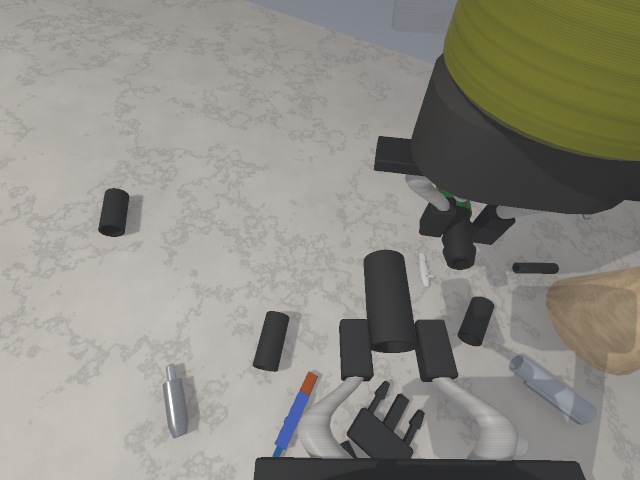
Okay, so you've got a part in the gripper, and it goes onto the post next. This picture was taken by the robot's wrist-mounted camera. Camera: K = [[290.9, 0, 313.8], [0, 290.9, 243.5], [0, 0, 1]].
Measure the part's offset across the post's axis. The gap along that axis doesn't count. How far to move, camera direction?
14 mm away from the camera.

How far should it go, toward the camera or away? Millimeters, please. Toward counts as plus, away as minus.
-14 mm

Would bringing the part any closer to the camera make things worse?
Yes

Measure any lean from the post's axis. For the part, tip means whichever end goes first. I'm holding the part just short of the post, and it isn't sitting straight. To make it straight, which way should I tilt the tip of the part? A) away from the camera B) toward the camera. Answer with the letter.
A

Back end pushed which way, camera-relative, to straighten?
Toward the camera.

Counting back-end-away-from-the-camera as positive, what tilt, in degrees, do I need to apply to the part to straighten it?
-4 degrees

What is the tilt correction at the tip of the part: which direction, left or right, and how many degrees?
Right, 8°

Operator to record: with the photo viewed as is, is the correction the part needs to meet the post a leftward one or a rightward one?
Rightward

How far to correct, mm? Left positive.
-33 mm

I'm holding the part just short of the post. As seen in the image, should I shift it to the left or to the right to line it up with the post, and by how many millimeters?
To the right, 33 mm
